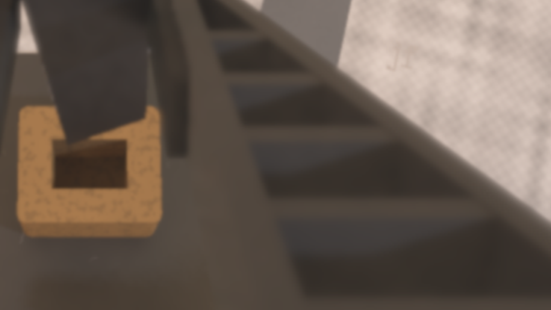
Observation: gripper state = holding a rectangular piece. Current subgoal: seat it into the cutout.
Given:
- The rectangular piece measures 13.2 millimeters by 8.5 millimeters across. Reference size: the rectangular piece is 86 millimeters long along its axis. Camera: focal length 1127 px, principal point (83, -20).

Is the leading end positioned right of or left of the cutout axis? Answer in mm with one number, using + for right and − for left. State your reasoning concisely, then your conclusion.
Leading end at (98, 108), cutout at (89, 163)
Gap along the axis ≈ 26.3 mm
Pushed straight in, it lands at (96, 140)
Its miss has a component of 7.1 px right
Scale that way ≈ 5.51 px/mm
Offset = 7.1 / 5.51 = 1.3 mm
Final answer: +1.3
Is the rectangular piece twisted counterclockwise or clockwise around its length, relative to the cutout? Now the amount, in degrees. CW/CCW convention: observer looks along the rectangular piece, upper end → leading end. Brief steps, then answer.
Across its leading end, its midline runs from (62, 120) to (133, 96)
Matched to the cutout, that would run from (60, 108) to (135, 107)
So it's rolled about 19° counterclockwise
Final answer: Counterclockwise, 19 degrees
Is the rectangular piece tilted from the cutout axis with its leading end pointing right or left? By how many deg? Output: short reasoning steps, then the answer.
Leading end at (98, 108)
50 mm back along its center line: (84, 11)
If it were straight, that would be at (103, 13)
The difference has a component of 19.1 px left
At about 8.46 px/mm, that's 19.1 / 8.46 = 2.3 mm
Its upper end leans asin(2.3 / 50) = 3° that way, so its leading end points right
Final answer: Right, 3 degrees
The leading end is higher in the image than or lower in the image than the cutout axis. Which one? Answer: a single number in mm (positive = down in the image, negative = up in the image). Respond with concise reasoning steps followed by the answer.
Leading end at (98, 108), cutout at (89, 163)
Gap along the axis ≈ 26.3 mm
Pushed straight in, it lands at (96, 140)
Its miss has a component of 23.1 px up in the image
Scale that way ≈ 5.48 px/mm
Offset = 23.1 / 5.48 = 4.2 mm
Final answer: -4.2
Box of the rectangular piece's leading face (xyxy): [55, 75, 141, 141]
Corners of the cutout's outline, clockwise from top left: (51, 138), (127, 138), (127, 188), (51, 188)
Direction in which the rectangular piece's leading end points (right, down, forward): [0.05, 0.34, 0.94]
